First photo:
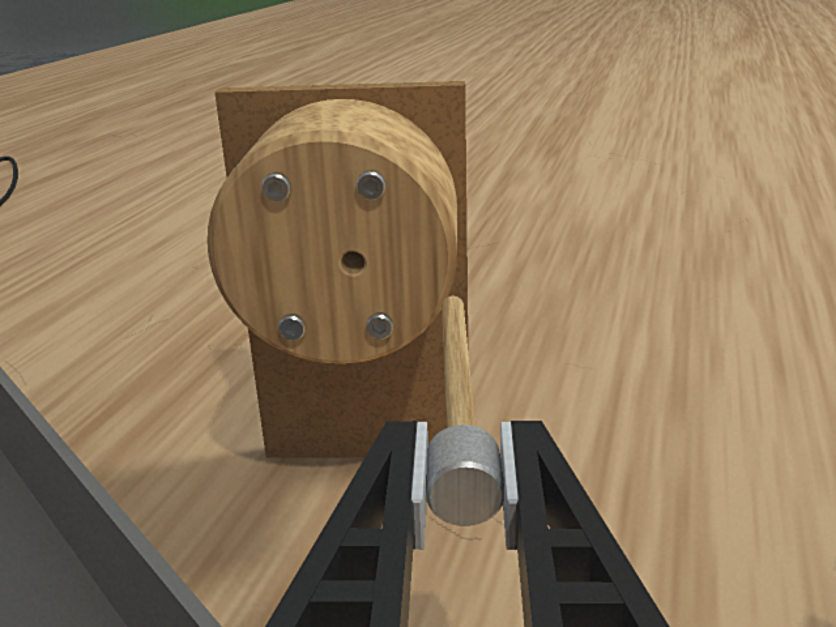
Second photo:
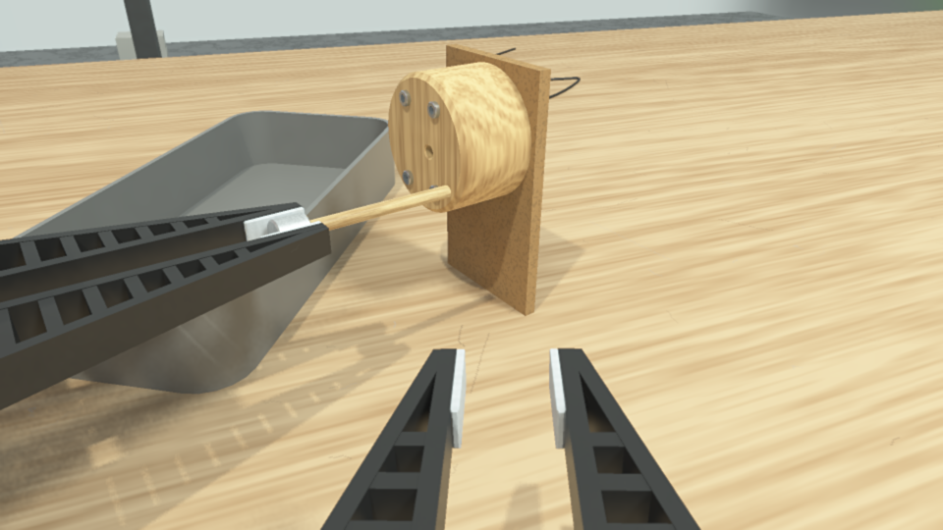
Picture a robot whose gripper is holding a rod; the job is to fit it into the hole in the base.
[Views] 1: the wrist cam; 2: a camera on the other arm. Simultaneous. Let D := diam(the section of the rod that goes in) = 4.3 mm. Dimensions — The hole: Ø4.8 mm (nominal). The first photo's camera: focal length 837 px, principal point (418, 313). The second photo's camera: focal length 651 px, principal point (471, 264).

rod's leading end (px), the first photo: (452, 305)
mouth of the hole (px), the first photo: (352, 263)
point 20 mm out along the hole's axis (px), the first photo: (339, 306)
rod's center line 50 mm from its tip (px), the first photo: (462, 451)
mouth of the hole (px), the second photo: (428, 152)
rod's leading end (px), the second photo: (447, 191)
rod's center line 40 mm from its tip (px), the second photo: (339, 220)
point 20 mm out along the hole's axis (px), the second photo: (378, 163)
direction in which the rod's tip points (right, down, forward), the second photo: [0.78, -0.28, 0.56]
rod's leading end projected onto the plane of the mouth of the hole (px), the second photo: (461, 187)
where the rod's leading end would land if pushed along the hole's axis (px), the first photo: (452, 293)
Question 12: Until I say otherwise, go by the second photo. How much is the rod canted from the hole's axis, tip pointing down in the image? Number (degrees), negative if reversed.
0.3
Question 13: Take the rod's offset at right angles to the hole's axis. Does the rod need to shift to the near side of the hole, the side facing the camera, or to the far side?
far
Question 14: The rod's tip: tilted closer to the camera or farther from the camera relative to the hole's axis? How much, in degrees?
farther, 2.3°
